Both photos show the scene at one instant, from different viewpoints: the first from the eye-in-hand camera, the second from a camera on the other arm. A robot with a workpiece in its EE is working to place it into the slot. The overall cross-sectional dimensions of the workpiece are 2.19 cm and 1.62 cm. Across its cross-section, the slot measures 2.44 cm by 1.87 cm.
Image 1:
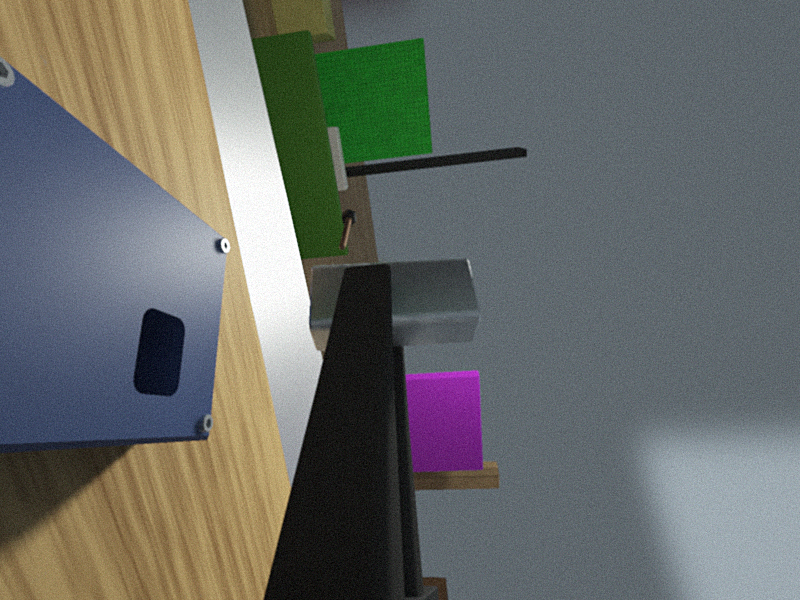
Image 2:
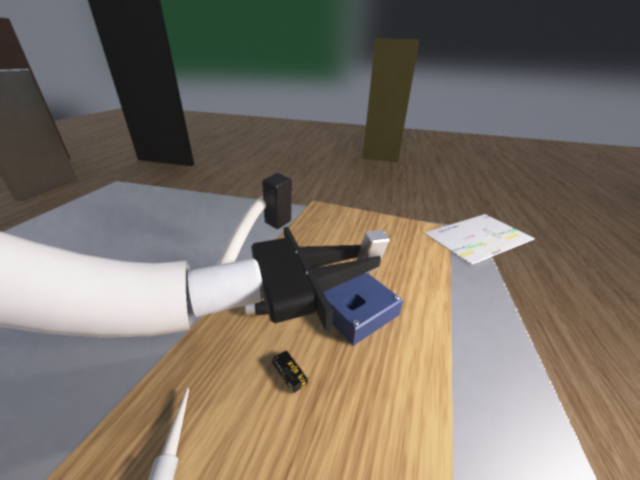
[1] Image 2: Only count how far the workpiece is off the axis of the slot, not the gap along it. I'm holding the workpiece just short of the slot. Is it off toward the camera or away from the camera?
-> It's off away from the camera.
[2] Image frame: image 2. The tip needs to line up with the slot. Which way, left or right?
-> Left
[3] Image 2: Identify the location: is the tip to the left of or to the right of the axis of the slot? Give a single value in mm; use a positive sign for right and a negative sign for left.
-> 7.4
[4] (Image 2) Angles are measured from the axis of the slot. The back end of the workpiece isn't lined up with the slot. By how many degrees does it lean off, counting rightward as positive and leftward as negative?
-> +9°
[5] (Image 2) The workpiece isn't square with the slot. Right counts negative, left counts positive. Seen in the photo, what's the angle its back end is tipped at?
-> -9°
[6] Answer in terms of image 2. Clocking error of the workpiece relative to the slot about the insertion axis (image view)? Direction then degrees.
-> CW 16 deg
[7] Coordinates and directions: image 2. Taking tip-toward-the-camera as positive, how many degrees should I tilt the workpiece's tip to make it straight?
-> 5 degrees
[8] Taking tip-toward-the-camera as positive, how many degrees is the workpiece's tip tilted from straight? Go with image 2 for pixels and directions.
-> -5 degrees
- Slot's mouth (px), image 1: [161, 353]
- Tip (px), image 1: [314, 308]
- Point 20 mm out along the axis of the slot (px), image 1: [225, 348]
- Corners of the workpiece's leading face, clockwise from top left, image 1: [311, 264], [318, 294], [316, 351], [308, 326]
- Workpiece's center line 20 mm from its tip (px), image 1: [382, 304]
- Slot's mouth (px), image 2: [354, 301]
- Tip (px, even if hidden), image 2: [365, 267]
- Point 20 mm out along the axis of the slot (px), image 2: [355, 288]
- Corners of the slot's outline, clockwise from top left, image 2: [341, 301], [356, 292], [367, 302], [351, 311]
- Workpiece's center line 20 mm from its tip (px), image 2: [370, 254]
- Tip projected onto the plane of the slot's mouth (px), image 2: [361, 298]
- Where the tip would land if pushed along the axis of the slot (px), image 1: [167, 319]
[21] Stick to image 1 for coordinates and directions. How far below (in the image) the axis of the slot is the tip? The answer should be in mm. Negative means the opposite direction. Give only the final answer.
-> -9.8
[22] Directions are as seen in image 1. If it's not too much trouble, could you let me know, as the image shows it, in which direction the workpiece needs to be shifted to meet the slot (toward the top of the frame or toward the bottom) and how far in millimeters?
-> Toward the bottom of the frame, 9.8 mm
